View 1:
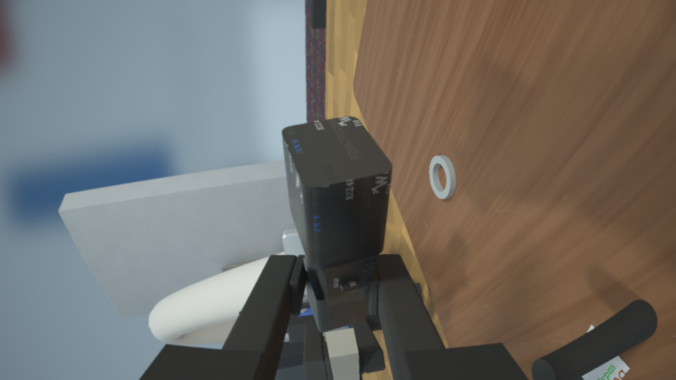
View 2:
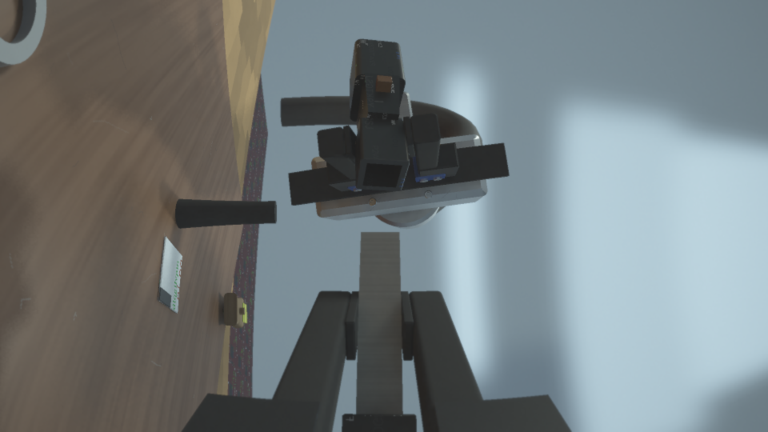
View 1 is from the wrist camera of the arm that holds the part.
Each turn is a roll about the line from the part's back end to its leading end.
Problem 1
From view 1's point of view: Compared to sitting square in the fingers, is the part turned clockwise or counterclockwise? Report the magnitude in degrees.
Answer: counterclockwise, 18°
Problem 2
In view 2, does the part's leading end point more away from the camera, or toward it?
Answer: toward
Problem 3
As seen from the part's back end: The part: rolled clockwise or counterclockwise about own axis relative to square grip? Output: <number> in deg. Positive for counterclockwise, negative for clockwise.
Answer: 18
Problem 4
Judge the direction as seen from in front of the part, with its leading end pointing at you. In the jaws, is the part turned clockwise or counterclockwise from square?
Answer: clockwise
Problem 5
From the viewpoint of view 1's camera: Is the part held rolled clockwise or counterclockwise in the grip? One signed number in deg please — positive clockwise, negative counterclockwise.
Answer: -18
